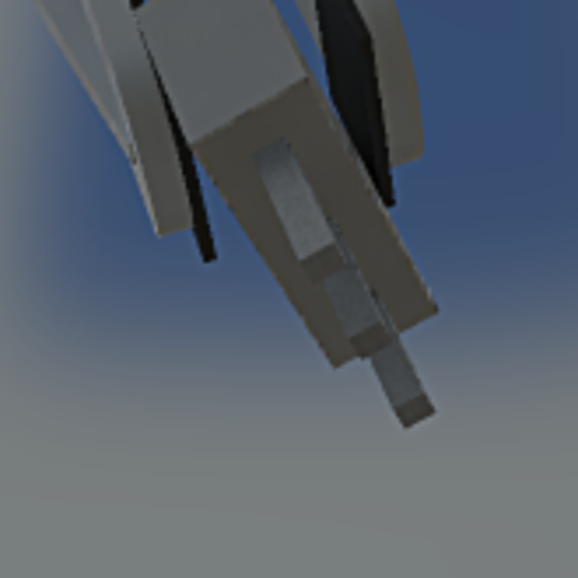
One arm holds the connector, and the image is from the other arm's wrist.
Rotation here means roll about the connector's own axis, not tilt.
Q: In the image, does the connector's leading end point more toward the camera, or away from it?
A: toward
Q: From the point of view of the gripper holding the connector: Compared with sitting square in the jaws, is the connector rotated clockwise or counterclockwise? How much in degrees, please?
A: clockwise, 16°
